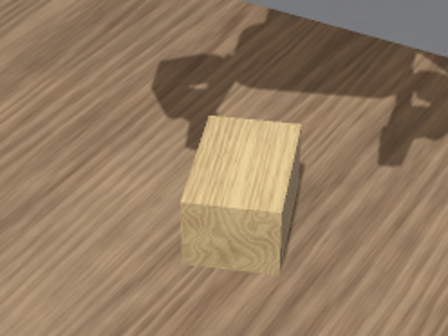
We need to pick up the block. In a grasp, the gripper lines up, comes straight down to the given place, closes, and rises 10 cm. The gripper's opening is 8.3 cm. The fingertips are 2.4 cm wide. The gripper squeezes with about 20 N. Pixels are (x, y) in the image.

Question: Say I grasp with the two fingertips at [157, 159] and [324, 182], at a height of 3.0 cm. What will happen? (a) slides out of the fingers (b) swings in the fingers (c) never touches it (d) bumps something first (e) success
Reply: e
